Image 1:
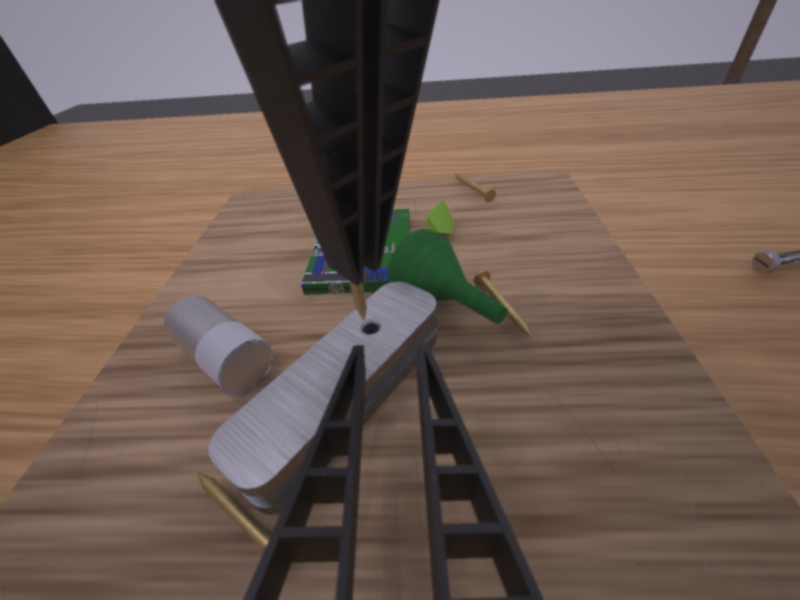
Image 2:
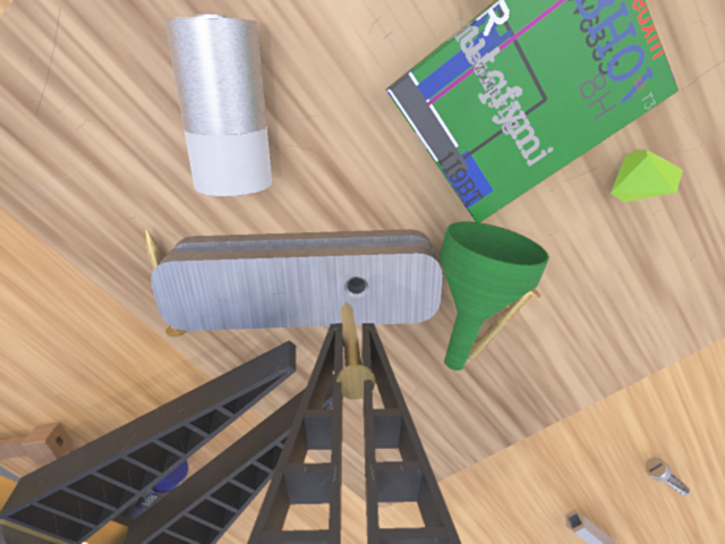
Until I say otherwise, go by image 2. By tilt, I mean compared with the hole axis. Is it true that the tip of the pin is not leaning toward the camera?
Yes
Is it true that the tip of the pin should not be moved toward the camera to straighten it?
No
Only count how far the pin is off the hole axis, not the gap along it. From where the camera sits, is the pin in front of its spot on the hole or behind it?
behind
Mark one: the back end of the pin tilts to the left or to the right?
right
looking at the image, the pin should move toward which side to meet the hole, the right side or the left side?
the right side
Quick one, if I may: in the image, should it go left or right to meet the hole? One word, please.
right
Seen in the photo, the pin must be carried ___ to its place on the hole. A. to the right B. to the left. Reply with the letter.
A
